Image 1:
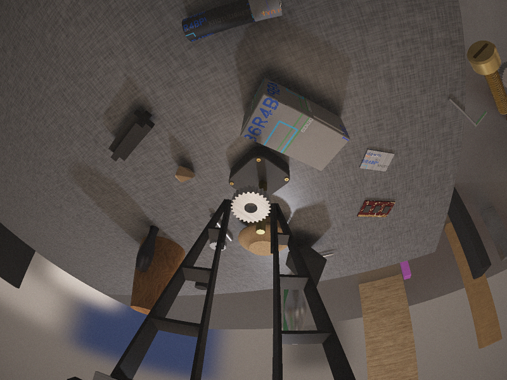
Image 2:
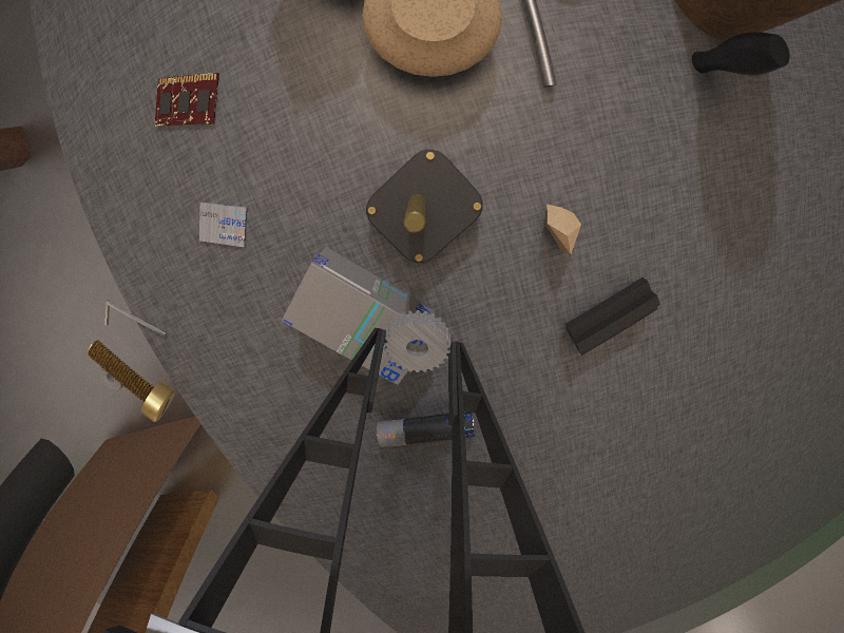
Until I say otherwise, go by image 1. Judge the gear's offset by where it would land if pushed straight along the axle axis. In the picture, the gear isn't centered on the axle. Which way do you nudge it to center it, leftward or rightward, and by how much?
Rightward, 8.2 mm
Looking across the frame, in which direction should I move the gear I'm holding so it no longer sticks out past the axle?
To the right.
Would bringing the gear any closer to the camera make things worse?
Yes
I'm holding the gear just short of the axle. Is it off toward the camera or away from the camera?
It's off toward the camera.
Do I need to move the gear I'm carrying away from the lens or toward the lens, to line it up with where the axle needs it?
I need to move it away from the lens.
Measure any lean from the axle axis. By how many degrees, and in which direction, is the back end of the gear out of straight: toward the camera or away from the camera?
11°, toward the camera
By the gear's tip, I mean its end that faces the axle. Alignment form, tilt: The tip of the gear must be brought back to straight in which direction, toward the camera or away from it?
The tip must be brought back 11° toward the camera.
